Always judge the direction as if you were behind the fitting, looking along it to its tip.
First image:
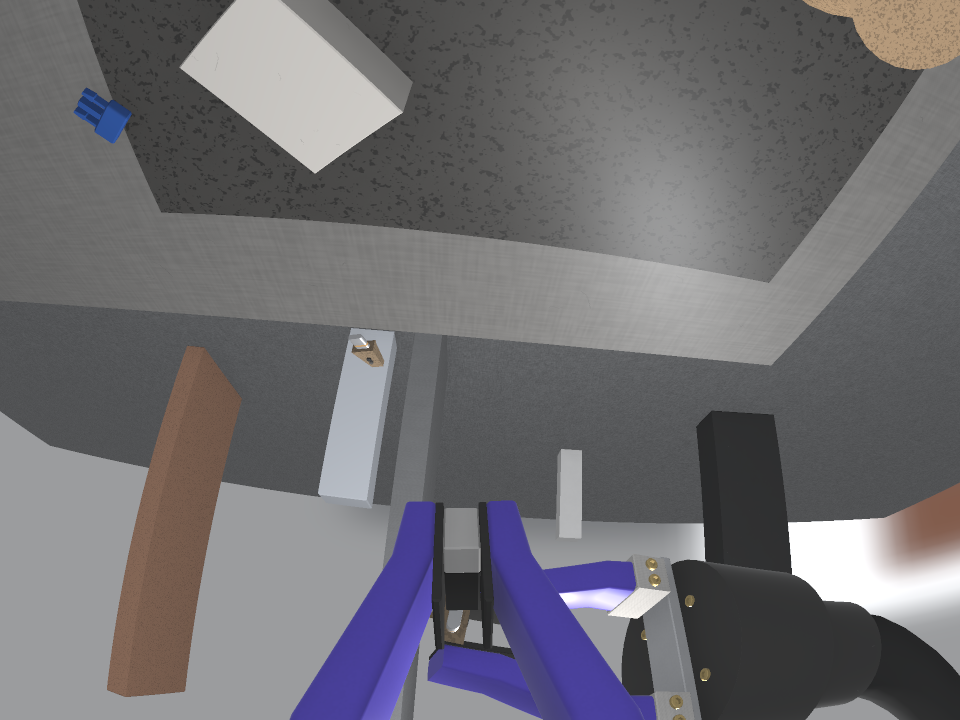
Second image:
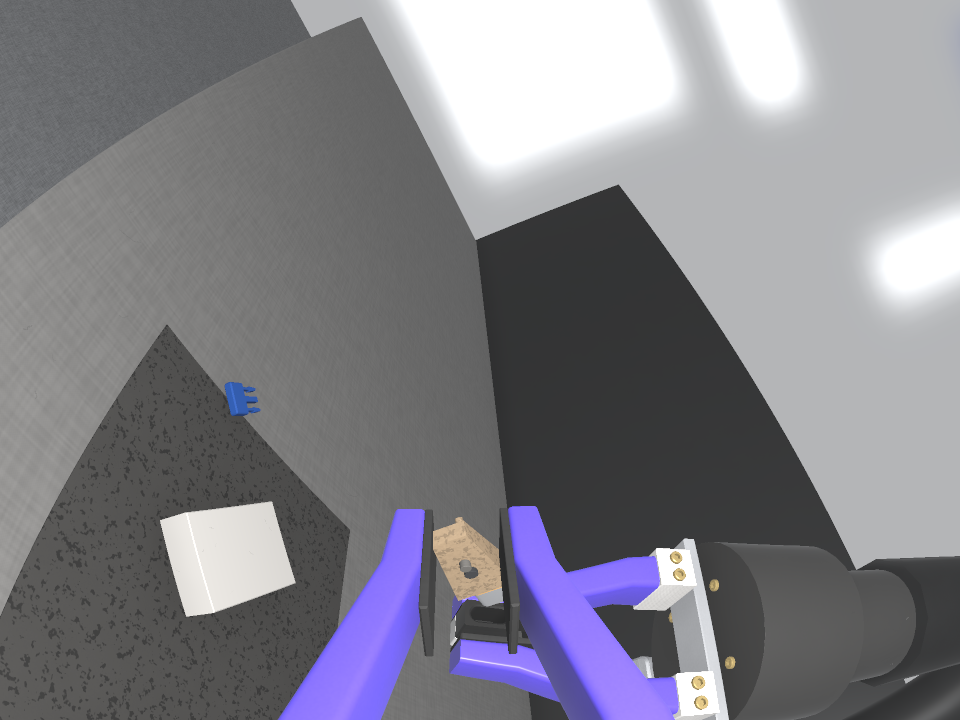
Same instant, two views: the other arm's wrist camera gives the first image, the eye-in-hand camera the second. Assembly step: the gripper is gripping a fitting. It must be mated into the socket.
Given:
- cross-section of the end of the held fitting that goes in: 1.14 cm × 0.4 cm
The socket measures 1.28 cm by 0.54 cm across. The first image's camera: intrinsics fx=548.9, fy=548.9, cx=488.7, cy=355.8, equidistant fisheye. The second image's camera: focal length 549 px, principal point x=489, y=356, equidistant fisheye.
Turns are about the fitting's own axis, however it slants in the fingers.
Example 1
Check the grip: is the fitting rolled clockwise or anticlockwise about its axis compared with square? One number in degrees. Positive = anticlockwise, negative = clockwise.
7

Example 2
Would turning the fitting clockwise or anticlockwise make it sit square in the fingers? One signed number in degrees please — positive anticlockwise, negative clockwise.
-7
